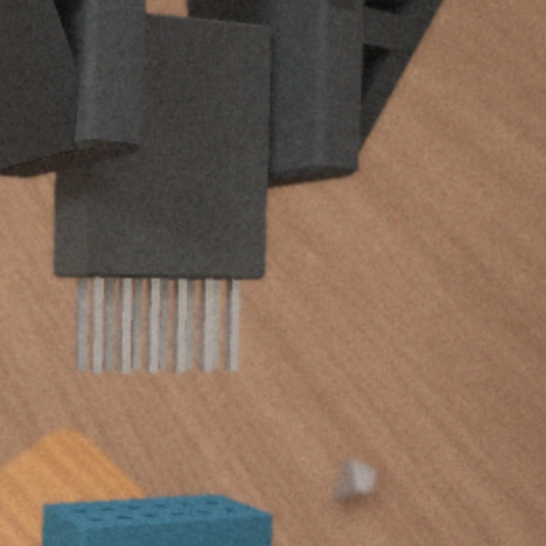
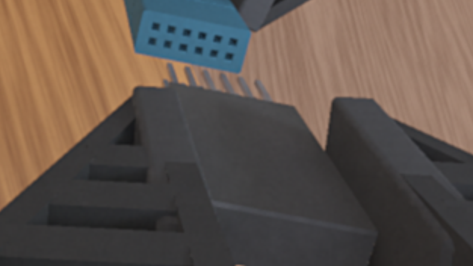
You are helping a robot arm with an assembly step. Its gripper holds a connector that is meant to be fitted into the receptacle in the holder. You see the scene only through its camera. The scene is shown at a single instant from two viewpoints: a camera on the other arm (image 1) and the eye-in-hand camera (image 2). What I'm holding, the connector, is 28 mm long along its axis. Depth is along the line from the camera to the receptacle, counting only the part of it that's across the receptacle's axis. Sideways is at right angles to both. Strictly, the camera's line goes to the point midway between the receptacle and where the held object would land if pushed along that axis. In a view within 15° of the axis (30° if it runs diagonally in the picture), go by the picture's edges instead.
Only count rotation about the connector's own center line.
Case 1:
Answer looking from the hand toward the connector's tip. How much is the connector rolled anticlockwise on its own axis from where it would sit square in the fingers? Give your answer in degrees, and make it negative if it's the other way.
-9
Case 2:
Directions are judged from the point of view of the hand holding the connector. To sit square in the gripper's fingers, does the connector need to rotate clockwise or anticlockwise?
Anticlockwise
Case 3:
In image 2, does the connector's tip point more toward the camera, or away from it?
Away
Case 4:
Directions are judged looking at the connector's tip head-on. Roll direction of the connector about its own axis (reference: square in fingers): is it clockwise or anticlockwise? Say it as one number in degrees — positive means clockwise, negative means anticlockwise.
-9
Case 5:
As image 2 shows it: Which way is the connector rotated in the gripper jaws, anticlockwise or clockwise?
Clockwise
